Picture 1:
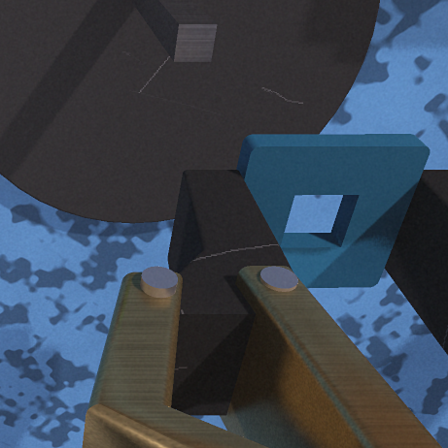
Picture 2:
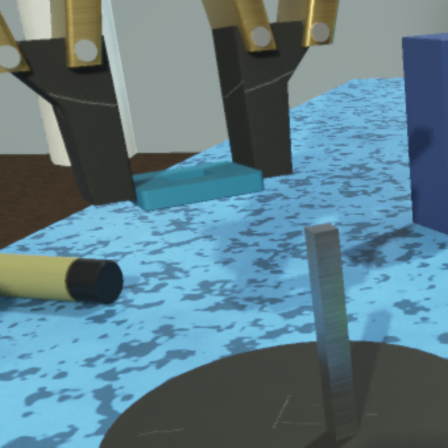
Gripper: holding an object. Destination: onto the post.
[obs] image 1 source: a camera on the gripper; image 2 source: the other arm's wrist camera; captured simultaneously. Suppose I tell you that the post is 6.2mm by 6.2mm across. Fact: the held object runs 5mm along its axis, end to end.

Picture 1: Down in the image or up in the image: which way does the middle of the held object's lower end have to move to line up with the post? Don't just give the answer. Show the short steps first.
Leading end at (308, 207), post at (195, 43)
Gap along the axis ≈ 6.9 mm
Pushed straight on, it lands at (294, 189)
Its miss has a component of 148.8 px down in the image
Scale that way ≈ 5.55 px/mm
Offset = 148.8 / 5.55 = 26.8 mm
Final answer: Up
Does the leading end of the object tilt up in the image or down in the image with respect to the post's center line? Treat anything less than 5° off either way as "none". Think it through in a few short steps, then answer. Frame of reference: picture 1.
Leading end at (308, 207)
10 mm back along its center line: (330, 239)
If it were straight, that would be at (331, 236)
The difference has a component of 3.4 px down in the image
At about 5.45 px/mm, that's 3.4 / 5.45 = 0.6 mm
Its back end leans asin(0.6 / 10) = 3° that way, so its leading end points up in the image
Final answer: none
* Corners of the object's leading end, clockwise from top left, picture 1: (243, 133), (418, 133), (365, 272), (212, 272)
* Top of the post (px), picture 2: (321, 227)
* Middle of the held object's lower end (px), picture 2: (191, 193)
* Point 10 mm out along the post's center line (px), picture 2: (316, 186)
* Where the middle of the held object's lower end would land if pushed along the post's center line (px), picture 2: (195, 220)
